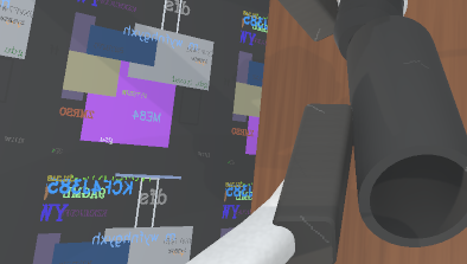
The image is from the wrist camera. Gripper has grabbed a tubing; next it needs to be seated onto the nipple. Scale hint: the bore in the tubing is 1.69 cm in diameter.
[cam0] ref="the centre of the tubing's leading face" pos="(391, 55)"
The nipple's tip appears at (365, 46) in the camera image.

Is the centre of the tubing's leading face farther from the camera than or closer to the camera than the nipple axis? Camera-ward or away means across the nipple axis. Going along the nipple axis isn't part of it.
Closer
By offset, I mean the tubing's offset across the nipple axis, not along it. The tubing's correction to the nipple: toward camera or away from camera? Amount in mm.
Away from camera, 1 mm.
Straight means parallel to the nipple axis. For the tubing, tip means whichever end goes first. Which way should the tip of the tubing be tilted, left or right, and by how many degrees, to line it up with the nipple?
Right, 8 degrees
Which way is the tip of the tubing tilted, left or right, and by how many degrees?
Left, 8 degrees
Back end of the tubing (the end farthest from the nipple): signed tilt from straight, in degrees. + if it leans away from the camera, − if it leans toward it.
-11°
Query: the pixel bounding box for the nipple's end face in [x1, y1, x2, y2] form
[338, 24, 392, 67]
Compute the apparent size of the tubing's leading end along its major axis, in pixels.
89 px
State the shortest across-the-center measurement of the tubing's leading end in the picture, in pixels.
78 px
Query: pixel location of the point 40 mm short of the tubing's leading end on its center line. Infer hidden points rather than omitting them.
(413, 161)
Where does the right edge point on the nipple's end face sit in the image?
(392, 49)
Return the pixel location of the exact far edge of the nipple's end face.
(363, 67)
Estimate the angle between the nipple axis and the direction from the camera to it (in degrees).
37 degrees
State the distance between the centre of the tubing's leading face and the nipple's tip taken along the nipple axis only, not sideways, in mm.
4 mm
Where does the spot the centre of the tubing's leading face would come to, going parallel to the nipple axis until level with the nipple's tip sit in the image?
(392, 45)
